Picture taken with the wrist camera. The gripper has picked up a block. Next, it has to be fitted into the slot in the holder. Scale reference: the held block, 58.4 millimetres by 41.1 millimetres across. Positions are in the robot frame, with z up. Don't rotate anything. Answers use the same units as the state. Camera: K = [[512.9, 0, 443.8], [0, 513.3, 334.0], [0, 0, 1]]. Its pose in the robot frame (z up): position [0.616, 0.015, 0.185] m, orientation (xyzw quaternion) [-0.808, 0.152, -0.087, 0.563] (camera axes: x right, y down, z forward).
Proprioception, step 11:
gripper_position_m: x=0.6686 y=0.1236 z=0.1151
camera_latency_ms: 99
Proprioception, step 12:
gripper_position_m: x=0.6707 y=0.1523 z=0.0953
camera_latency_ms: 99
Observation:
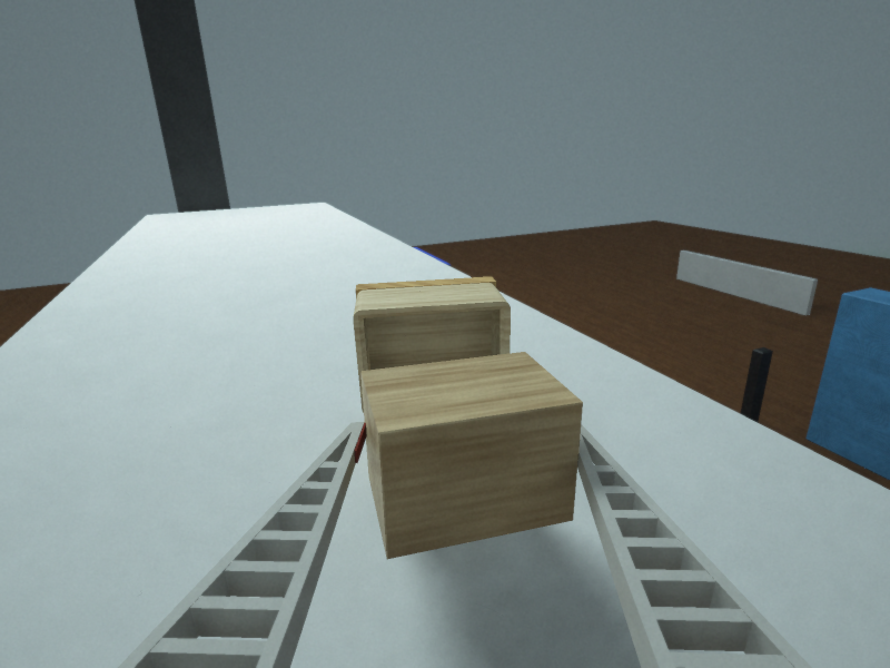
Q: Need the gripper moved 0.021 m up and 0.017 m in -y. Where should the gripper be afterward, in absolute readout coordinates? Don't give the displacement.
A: x=0.6707 y=0.1353 z=0.1163
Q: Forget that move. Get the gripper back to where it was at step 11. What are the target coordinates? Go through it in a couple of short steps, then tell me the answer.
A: Now at x=0.6707 y=0.1523 z=0.0953
Move by x=-0.0021 y=-0.0287 z=0.0198
x: 0.6707 - 0.0021 = 0.6686
y: 0.1523 - 0.0287 = 0.1236
z: 0.0953 + 0.0198 = 0.1151
Final answer: x=0.6686 y=0.1236 z=0.1151
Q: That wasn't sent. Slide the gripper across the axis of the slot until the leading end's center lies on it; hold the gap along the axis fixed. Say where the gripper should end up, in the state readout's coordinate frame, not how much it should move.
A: x=0.6711 y=0.1522 z=0.0950
